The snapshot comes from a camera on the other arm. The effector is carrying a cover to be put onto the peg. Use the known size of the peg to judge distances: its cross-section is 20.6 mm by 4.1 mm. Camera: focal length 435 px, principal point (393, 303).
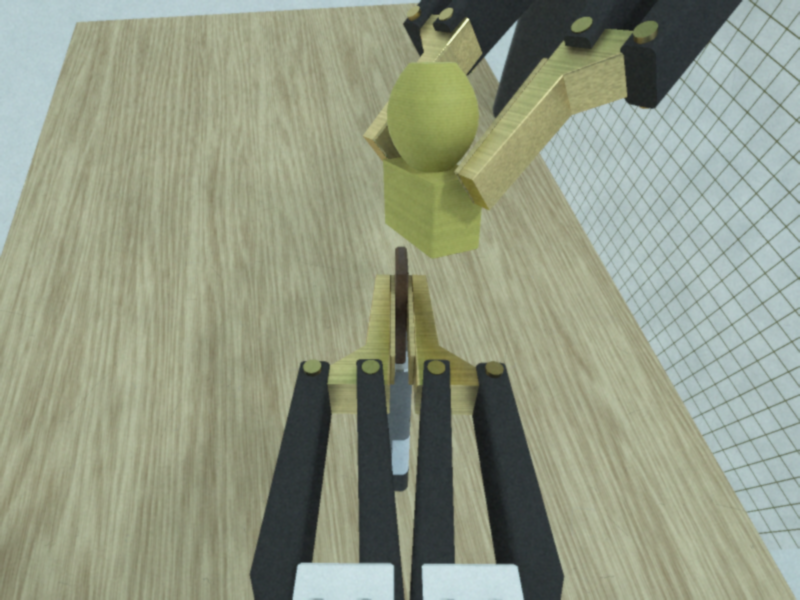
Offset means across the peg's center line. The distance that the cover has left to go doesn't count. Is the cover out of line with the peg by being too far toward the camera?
Yes

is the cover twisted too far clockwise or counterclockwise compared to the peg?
counterclockwise

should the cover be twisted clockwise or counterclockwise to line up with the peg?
clockwise

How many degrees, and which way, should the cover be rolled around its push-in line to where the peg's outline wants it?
25° clockwise.

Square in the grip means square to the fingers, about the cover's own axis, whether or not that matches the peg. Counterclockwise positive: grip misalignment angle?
-14°

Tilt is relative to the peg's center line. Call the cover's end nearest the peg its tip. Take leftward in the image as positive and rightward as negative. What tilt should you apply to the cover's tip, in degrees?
2°

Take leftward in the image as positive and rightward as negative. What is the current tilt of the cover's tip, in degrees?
-2°

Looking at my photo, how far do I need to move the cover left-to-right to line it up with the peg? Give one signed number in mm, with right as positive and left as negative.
-8 mm

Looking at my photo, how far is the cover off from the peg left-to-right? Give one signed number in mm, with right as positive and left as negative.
+8 mm
